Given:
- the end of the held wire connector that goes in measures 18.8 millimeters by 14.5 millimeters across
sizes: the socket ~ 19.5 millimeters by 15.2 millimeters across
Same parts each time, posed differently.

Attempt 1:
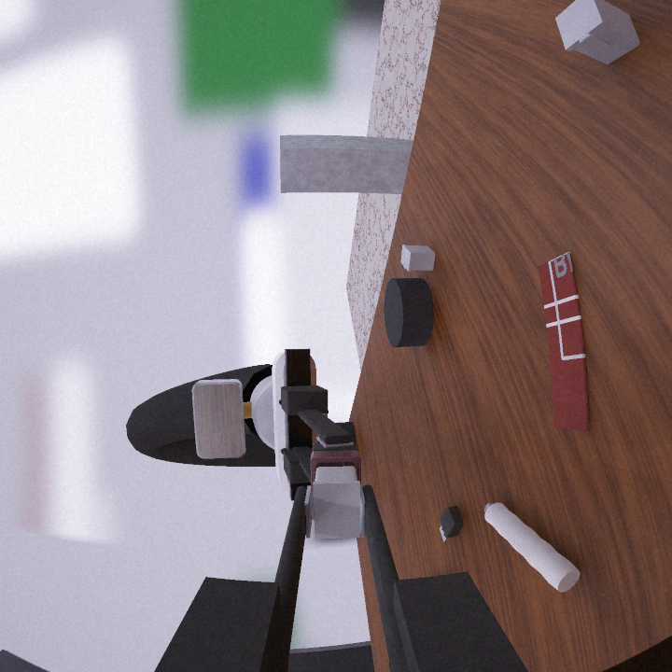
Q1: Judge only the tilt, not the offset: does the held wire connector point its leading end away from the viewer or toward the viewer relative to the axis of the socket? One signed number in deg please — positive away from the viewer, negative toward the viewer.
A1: 0
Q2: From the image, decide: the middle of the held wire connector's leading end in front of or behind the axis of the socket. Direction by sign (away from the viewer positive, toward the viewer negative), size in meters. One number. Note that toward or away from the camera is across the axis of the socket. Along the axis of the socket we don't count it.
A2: 0.000
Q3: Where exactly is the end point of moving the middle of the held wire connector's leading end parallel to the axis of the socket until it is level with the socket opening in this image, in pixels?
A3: [336, 485]
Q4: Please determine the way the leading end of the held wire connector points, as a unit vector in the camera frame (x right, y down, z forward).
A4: [-0.01, 0.02, 1.00]

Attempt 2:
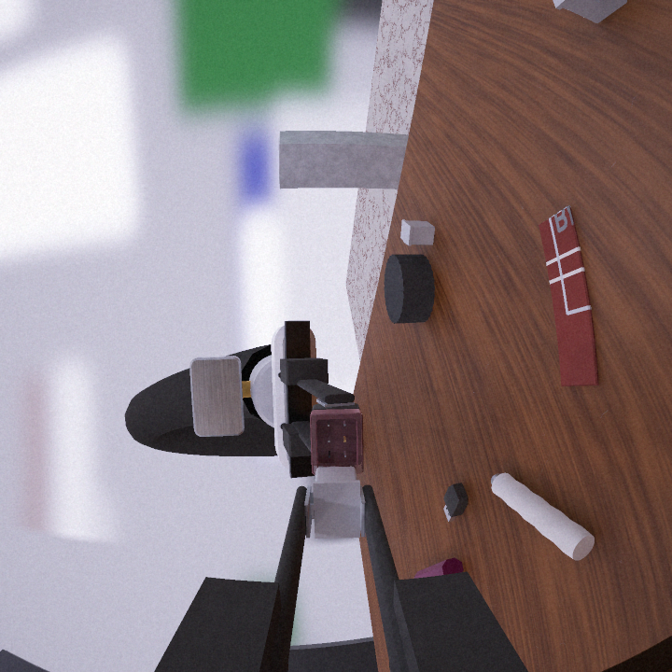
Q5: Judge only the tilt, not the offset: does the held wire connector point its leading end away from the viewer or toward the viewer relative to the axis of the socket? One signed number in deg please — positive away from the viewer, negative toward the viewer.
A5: 1
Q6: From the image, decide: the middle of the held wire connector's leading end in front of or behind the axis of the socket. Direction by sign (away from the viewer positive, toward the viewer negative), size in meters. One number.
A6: 0.018
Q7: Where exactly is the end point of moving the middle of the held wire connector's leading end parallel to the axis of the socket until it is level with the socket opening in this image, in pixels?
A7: [336, 489]
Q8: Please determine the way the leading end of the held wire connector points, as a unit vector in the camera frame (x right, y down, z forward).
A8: [-0.01, 0.03, 1.00]

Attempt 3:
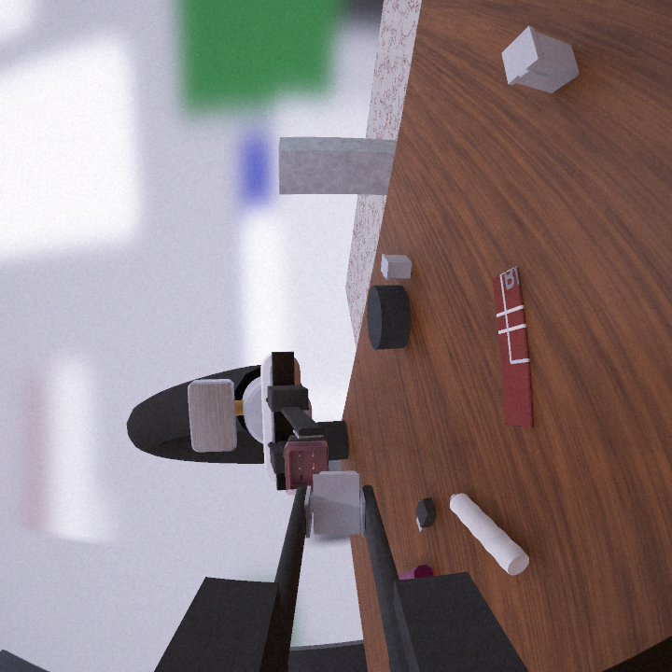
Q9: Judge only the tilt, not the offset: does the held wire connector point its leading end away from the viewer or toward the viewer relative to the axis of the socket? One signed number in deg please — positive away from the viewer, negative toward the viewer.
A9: 13
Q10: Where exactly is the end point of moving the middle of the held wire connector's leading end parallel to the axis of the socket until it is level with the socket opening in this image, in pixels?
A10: [337, 471]
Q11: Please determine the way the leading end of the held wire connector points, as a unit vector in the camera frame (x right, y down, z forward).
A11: [0.04, 0.25, 0.97]

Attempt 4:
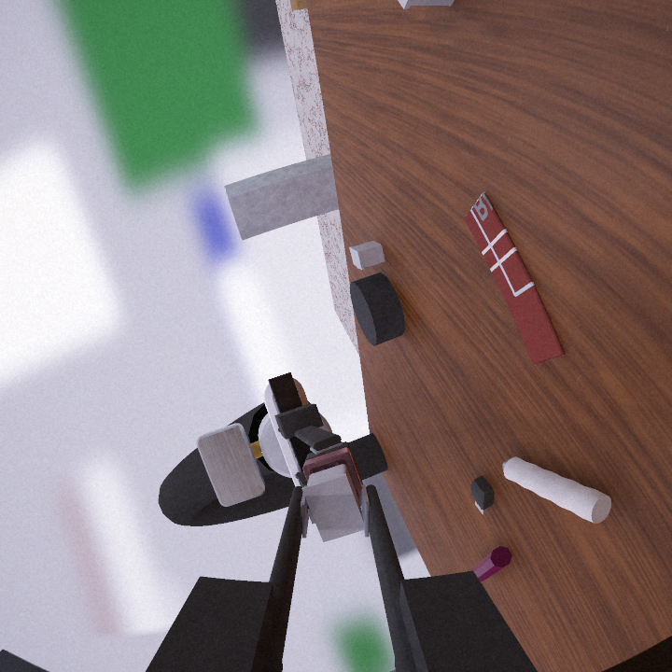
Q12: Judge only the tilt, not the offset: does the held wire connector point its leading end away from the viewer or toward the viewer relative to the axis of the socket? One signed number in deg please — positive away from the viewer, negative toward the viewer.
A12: 0
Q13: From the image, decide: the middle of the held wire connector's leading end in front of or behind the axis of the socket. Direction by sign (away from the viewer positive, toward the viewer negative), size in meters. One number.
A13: 0.000
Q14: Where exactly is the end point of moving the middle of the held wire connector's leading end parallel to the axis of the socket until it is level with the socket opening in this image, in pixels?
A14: [335, 487]
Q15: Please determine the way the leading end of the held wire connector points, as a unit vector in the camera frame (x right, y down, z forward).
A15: [0.01, 0.09, 1.00]

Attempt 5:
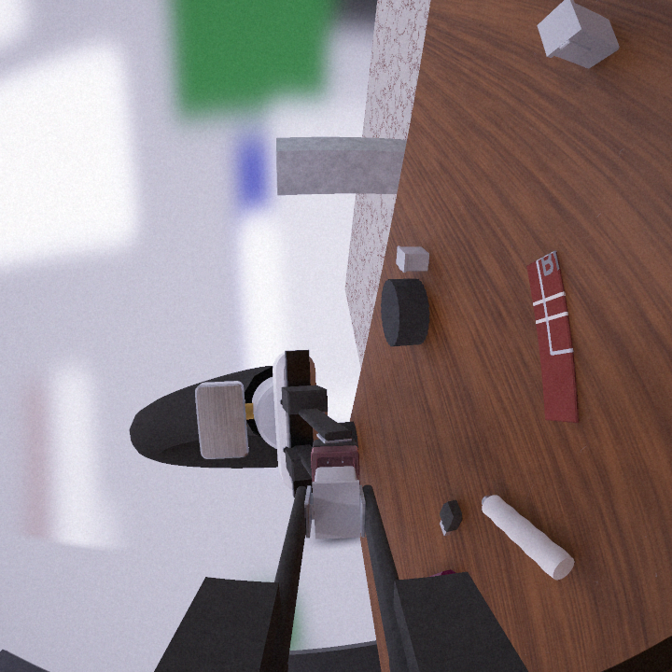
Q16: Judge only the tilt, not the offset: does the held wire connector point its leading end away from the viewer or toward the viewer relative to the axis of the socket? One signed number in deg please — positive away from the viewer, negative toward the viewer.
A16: 0
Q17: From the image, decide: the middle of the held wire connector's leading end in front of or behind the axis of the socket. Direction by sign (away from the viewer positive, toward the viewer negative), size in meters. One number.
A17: 0.000
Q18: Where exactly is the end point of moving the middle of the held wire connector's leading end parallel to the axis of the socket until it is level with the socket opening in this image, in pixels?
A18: [336, 480]
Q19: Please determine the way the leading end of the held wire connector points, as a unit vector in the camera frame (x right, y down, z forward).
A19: [-0.01, 0.03, 1.00]
